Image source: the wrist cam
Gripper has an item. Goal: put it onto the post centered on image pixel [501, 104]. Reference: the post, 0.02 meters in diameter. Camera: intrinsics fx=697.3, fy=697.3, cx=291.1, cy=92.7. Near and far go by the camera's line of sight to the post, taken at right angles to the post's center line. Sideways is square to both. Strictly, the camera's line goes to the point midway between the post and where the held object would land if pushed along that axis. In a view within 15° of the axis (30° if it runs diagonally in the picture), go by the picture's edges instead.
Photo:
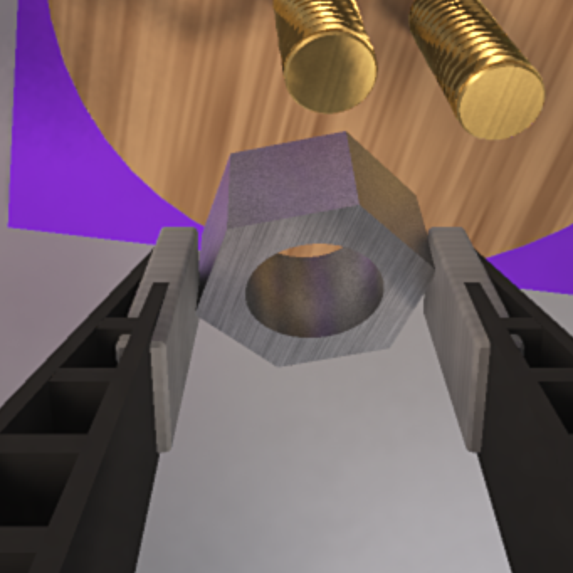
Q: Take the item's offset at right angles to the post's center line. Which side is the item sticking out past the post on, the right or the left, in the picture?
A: left
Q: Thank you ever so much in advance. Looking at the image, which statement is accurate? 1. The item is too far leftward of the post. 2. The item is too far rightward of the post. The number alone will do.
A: 1
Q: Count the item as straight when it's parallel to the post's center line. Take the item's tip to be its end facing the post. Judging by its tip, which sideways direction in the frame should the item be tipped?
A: Left
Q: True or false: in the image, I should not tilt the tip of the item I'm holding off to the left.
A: False
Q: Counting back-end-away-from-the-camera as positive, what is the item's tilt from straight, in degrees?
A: 3 degrees
